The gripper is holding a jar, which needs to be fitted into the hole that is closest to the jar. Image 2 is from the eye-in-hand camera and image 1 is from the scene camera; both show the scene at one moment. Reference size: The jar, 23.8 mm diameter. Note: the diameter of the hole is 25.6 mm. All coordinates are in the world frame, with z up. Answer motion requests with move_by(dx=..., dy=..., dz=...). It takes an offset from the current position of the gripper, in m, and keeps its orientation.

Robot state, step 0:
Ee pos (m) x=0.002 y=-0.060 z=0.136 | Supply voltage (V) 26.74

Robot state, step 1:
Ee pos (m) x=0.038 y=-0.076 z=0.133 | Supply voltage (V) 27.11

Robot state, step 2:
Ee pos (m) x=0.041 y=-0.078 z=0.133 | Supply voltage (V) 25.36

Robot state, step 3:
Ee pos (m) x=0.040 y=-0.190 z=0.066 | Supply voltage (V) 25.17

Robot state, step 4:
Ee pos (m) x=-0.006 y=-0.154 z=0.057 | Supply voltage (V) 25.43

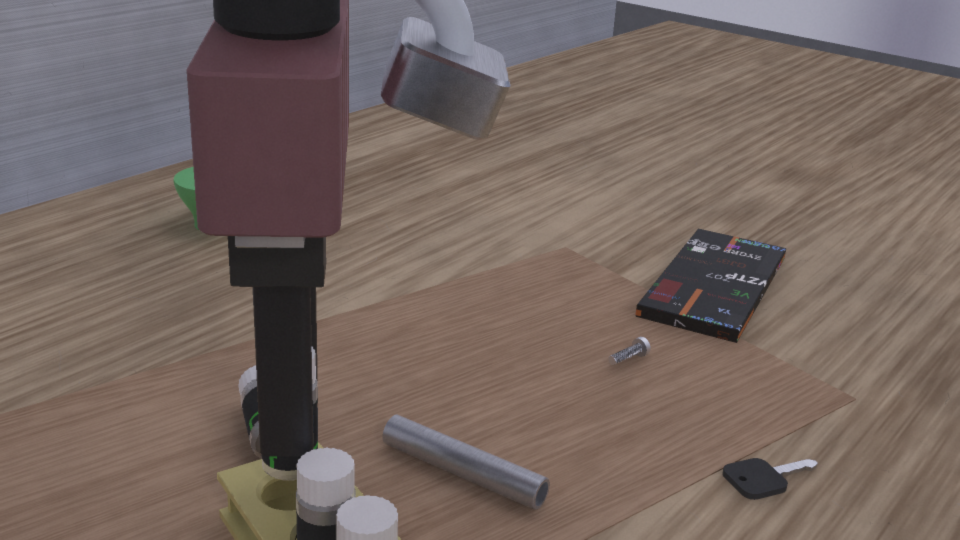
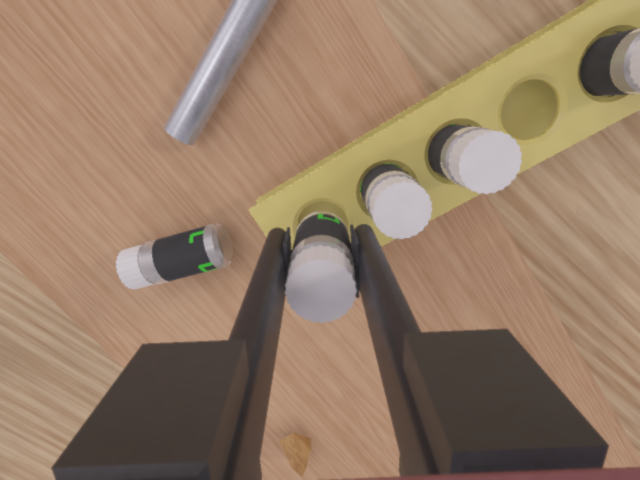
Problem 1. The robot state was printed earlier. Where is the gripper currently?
x=-0.006 y=-0.154 z=0.057
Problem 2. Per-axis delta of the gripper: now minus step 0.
x=-0.008 y=-0.094 z=-0.079
